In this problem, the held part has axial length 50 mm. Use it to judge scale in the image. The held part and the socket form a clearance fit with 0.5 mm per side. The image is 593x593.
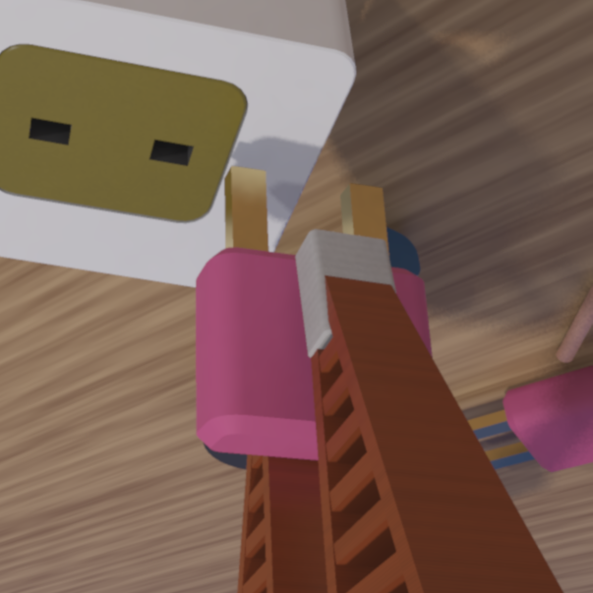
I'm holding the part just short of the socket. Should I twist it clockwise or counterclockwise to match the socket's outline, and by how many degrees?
Counterclockwise, 2 degrees.
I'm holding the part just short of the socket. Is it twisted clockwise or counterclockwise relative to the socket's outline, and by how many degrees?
Clockwise, 2 degrees.
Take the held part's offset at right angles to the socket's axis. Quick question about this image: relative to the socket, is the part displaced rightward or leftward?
It's displaced rightward.
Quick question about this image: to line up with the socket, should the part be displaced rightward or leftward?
It should be displaced leftward.
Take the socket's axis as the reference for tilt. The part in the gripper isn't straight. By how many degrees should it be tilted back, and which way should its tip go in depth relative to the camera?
14°, tip away from the camera
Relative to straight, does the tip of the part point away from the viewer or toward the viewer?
toward
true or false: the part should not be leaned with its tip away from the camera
false
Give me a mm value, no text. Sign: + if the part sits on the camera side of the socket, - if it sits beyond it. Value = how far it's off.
-6
